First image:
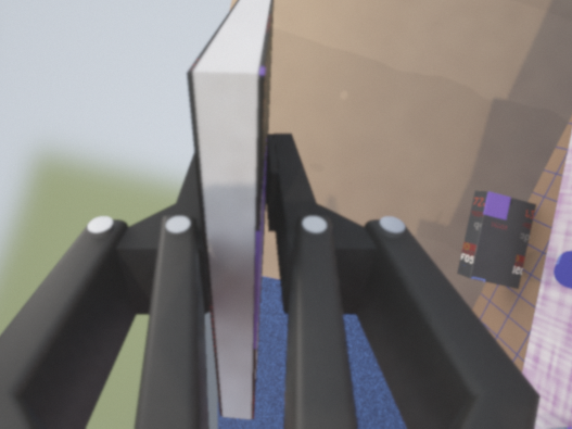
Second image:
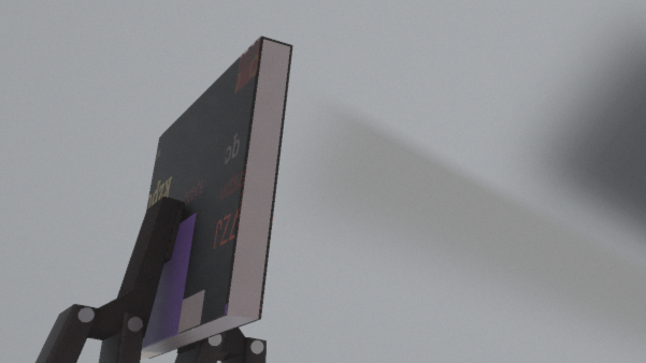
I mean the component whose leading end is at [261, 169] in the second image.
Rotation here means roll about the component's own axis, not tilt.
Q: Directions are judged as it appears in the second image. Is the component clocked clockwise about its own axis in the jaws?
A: no
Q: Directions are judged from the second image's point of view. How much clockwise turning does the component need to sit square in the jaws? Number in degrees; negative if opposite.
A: 4.7
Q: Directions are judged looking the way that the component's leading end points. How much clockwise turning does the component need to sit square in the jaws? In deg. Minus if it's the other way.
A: -4.7
